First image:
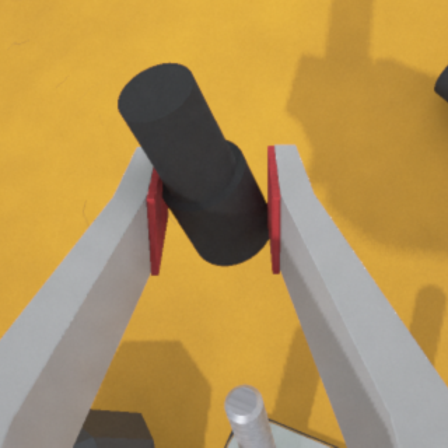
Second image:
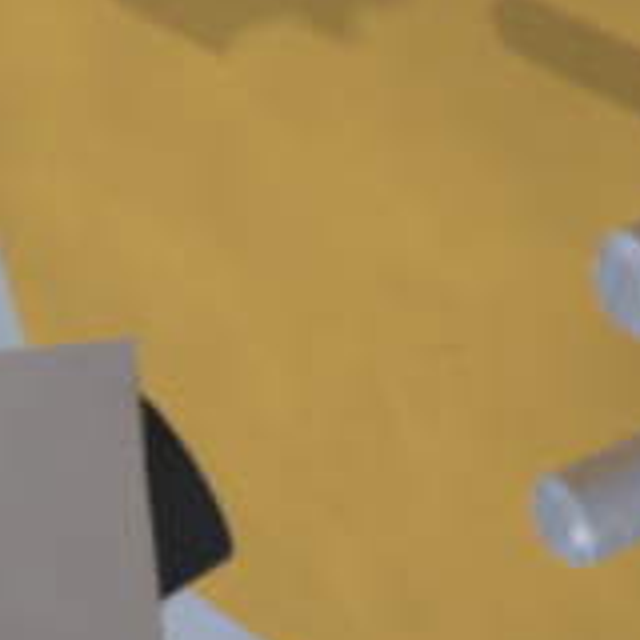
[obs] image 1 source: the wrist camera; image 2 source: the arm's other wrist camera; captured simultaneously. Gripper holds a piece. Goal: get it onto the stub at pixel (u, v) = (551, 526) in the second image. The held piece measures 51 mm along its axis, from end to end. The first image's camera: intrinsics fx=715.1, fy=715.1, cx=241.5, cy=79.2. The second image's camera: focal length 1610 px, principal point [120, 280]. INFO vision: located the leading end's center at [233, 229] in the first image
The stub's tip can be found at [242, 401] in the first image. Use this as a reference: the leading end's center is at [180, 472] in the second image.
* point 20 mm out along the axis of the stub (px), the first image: [230, 362]
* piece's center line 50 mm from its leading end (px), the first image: [157, 95]
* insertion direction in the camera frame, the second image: [0.90, -0.34, 0.28]
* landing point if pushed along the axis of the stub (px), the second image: [371, 393]
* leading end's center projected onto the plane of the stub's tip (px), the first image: [246, 282]

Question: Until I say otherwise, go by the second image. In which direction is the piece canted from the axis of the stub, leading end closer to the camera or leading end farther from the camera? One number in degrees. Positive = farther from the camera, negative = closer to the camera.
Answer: -5

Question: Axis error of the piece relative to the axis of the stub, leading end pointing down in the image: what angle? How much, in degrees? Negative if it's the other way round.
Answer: -8

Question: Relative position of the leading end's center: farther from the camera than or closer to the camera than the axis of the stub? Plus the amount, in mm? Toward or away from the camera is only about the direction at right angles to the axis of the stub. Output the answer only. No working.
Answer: farther, 26 mm

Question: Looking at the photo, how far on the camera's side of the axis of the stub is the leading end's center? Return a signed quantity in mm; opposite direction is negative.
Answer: -26
